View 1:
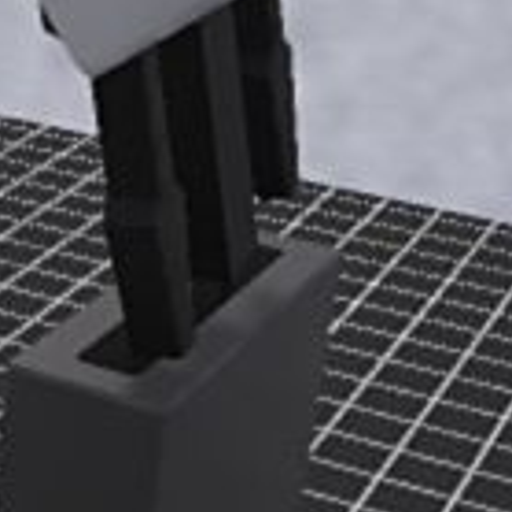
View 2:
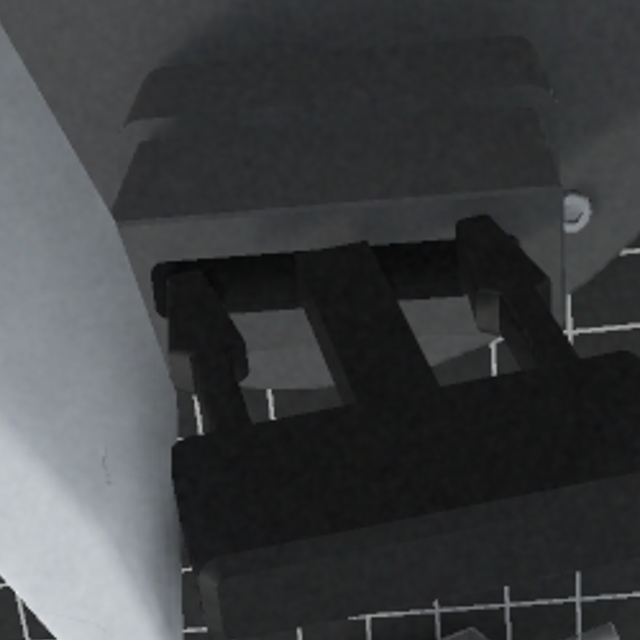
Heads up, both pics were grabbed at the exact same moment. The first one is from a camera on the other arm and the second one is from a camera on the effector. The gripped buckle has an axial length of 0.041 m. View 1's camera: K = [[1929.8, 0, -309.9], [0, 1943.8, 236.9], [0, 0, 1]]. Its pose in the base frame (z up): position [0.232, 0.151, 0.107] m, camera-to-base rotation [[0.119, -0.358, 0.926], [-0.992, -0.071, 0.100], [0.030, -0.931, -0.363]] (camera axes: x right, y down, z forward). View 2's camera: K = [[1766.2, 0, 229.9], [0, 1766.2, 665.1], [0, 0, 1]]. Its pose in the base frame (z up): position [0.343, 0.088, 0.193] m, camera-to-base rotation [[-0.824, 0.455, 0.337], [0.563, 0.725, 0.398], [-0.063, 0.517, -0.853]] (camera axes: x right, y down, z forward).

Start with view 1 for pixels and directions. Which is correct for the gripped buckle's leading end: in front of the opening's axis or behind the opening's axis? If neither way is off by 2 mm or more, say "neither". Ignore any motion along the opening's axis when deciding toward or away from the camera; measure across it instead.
neither

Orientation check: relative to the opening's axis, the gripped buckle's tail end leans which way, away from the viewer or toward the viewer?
Toward

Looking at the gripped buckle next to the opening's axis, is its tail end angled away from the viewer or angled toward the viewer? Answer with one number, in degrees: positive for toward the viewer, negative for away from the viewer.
9

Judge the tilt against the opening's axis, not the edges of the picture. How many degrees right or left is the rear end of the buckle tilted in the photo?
13° left.

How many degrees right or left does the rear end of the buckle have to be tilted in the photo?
13° right.

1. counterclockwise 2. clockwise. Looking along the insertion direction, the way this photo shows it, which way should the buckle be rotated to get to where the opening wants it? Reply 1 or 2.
2

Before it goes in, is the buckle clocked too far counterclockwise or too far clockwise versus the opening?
counterclockwise
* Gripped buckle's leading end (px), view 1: (220, 264)
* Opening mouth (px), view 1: (187, 301)
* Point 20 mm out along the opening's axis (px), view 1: (221, 45)
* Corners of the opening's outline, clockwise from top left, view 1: (71, 359), (229, 236), (287, 250), (137, 378)
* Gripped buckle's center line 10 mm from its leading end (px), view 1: (205, 144)
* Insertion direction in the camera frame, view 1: [-0.03, 0.93, 0.36]
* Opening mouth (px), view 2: (335, 277)
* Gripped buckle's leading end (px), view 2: (331, 266)
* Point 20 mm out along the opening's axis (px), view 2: (331, 366)
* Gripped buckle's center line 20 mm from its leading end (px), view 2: (388, 392)
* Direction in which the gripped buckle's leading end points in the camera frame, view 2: [-0.16, -0.63, 0.76]
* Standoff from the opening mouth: 0.4 cm
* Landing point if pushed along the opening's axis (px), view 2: (332, 253)
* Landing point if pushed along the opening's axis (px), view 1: (214, 307)

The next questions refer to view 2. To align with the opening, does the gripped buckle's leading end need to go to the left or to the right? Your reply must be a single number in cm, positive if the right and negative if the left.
0.0

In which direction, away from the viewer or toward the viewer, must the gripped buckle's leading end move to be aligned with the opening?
Away

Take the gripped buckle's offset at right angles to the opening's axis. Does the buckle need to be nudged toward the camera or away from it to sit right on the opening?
Away from it
